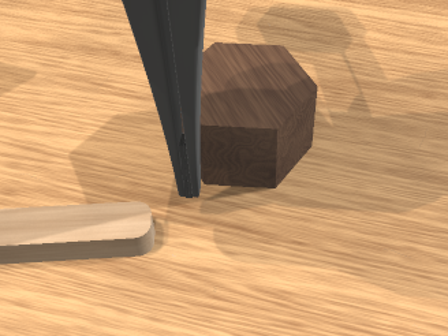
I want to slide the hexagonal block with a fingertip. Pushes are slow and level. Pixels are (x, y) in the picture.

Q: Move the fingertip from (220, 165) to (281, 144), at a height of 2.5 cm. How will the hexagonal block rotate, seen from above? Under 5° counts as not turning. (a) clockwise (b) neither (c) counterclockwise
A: c
